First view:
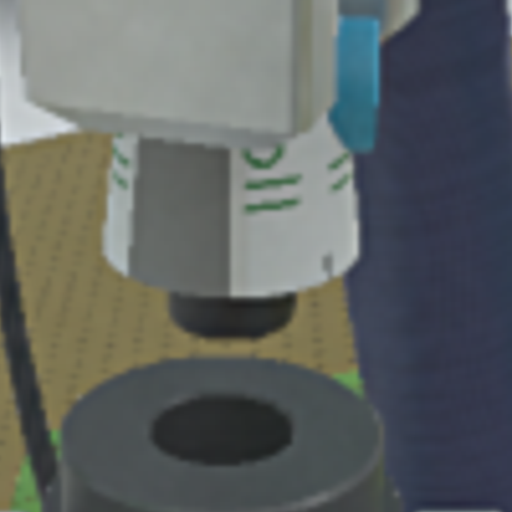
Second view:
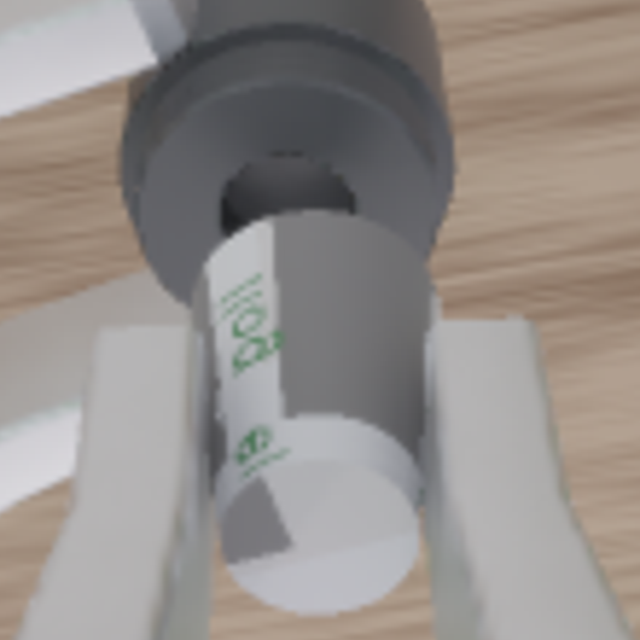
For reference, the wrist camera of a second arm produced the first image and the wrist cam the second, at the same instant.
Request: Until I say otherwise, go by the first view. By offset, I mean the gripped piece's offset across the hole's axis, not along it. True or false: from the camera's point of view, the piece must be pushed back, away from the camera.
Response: False

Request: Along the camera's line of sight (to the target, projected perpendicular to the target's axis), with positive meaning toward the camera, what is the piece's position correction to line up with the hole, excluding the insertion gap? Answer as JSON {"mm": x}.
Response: {"mm": 1.7}

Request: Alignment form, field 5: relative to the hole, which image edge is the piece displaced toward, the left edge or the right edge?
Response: Right edge

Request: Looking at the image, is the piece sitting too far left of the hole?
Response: No

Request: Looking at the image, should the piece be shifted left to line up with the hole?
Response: Yes
